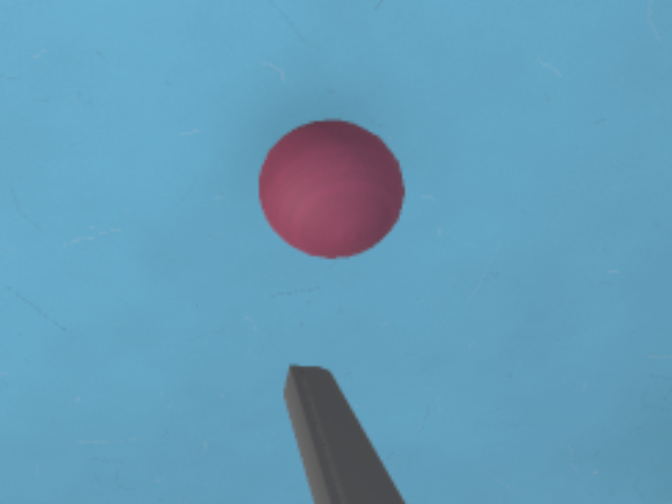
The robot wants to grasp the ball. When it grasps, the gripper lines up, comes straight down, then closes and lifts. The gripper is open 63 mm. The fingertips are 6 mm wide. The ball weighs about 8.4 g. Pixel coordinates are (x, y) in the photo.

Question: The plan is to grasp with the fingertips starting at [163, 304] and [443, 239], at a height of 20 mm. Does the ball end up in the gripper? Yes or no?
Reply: No
